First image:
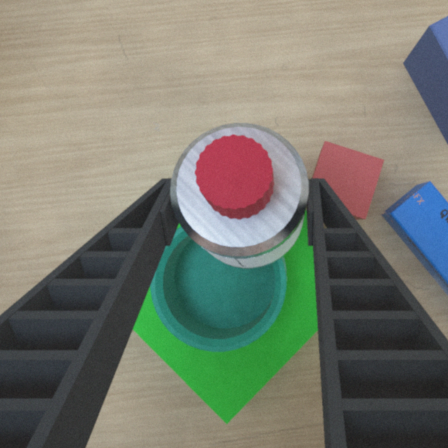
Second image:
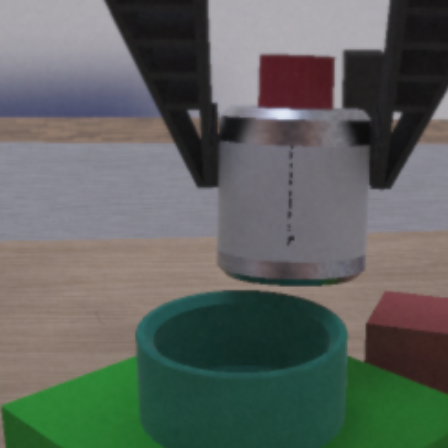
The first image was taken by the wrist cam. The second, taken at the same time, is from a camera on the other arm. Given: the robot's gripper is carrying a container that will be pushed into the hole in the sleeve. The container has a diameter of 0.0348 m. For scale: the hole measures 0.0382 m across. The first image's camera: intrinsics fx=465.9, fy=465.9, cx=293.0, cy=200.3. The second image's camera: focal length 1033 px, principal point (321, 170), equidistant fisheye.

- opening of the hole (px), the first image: (218, 283)
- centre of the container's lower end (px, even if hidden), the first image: (249, 215)
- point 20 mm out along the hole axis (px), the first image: (207, 292)
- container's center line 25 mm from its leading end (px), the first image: (243, 197)
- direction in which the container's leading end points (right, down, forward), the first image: [-0.02, 0.23, 0.97]
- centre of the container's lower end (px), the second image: (290, 273)
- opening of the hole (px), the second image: (241, 328)
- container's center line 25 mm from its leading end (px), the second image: (293, 166)
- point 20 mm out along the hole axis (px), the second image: (241, 240)
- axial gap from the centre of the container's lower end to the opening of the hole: 4.2 mm
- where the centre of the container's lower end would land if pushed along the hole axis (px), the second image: (290, 290)
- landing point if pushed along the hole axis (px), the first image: (251, 215)

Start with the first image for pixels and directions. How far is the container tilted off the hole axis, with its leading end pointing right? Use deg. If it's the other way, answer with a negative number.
-1

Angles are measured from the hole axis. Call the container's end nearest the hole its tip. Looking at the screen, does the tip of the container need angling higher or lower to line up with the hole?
Higher

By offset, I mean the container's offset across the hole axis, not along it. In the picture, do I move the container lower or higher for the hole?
Move it lower in the picture.

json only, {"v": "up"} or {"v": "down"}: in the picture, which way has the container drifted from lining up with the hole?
{"v": "up"}

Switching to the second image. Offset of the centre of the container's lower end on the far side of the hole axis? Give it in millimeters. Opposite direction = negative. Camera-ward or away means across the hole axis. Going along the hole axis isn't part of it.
22.5
